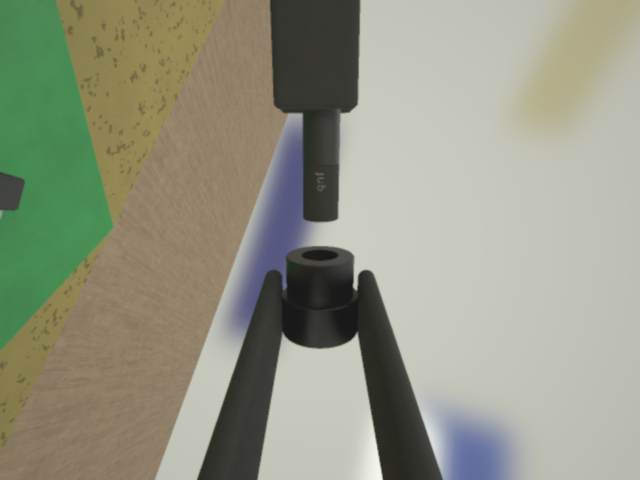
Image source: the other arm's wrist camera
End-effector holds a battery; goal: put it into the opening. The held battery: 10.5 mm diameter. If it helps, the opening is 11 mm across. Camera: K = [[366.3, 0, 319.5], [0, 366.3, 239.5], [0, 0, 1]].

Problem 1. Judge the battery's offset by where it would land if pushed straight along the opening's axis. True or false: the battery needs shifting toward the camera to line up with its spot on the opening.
True

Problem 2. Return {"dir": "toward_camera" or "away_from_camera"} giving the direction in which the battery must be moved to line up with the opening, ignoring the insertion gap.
{"dir": "toward_camera"}
